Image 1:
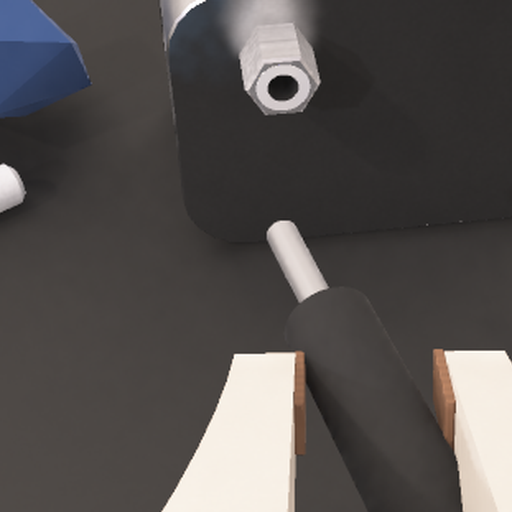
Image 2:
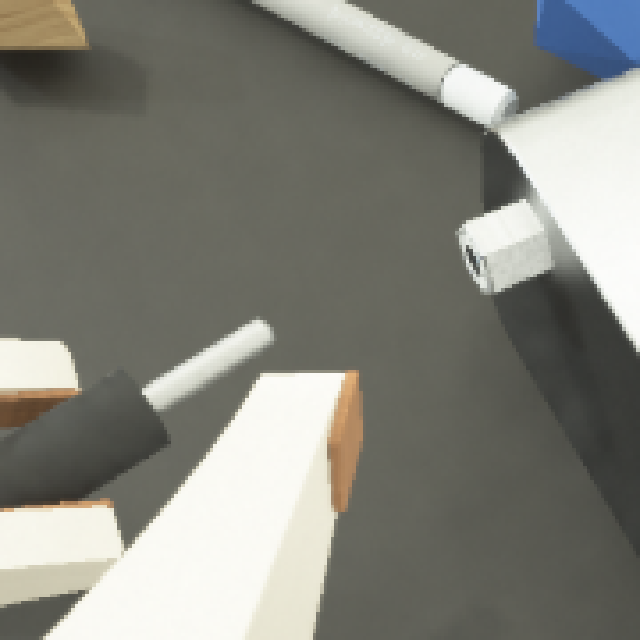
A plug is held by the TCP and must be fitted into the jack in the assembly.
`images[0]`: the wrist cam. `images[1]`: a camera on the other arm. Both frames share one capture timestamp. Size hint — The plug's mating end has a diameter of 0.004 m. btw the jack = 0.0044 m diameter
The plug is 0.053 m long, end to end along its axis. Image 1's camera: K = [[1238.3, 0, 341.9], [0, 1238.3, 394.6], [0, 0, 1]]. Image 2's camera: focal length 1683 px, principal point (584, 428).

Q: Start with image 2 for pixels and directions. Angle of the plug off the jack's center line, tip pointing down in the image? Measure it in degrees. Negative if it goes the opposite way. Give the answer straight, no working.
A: -8.9
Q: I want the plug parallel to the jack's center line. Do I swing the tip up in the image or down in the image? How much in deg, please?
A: Down, 8.9 degrees
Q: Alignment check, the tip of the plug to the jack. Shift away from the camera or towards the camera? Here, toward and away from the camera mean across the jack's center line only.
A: Towards
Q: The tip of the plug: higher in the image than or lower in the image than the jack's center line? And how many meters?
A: Higher, 0.0018 m
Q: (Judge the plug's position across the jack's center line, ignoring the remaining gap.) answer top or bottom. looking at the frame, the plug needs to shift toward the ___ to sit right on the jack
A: bottom
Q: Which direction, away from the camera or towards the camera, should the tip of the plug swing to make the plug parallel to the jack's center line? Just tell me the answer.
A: Towards
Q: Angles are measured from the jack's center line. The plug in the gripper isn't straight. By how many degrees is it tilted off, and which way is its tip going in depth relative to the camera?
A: 8.1°, tip away from the camera
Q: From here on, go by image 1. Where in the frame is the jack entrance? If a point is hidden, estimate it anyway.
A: (283, 87)
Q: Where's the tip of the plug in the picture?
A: (279, 230)
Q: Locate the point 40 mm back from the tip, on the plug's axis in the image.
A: (398, 457)
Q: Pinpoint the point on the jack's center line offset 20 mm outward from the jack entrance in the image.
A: (301, 179)
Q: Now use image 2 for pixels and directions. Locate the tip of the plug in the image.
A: (268, 330)
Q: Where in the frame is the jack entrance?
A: (473, 261)
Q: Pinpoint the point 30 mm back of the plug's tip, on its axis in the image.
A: (56, 460)
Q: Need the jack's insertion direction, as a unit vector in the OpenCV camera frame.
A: [0.88, -0.40, 0.25]
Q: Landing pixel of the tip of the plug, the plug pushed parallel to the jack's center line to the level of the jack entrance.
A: (461, 250)
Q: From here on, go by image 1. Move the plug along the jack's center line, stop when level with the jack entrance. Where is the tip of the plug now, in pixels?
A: (258, 103)
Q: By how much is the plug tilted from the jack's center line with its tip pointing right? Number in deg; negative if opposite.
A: -12.0
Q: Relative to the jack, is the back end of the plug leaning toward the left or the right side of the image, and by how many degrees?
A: Toward the right side, 12.0 degrees
